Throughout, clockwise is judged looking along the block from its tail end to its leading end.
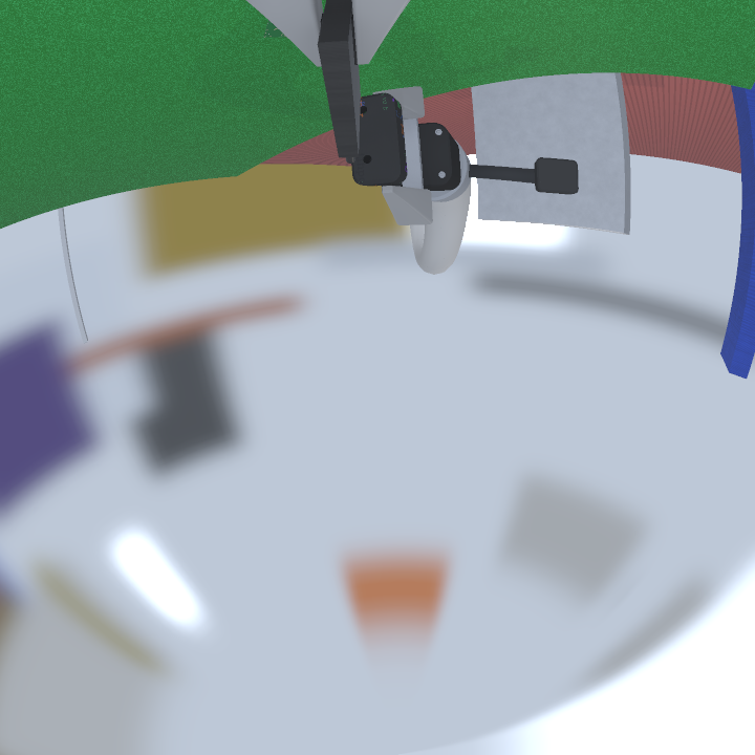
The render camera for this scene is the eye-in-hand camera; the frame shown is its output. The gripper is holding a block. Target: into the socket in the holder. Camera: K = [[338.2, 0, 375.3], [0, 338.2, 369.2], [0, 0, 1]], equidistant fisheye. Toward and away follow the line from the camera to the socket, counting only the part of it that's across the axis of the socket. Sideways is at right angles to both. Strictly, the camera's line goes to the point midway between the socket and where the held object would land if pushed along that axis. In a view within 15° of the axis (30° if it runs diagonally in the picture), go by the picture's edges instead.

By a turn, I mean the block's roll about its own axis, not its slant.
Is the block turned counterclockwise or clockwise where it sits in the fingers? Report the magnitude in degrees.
0°
